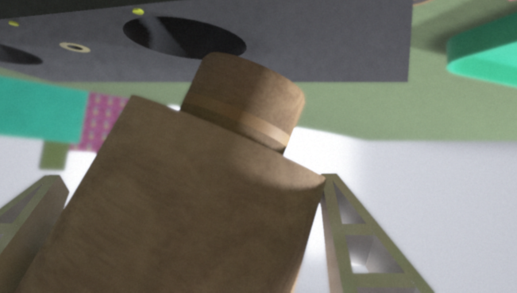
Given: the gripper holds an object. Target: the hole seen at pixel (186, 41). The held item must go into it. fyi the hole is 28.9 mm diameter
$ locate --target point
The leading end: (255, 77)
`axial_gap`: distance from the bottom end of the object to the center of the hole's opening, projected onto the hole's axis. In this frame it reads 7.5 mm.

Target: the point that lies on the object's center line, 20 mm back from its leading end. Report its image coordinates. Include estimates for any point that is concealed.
(220, 159)

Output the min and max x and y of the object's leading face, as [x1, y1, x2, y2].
[207, 52, 303, 100]

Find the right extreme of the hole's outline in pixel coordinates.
(246, 49)

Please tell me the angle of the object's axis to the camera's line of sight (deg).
76

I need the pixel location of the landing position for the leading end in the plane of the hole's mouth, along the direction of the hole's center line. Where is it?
(258, 46)

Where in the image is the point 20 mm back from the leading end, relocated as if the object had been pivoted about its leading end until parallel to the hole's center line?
(246, 166)

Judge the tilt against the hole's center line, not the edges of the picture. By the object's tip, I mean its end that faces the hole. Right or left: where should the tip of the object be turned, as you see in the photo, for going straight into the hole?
left

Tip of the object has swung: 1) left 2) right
2

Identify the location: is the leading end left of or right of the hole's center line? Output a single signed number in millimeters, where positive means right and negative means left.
16.9

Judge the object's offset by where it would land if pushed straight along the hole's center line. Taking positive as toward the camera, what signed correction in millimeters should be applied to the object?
-3.0 mm
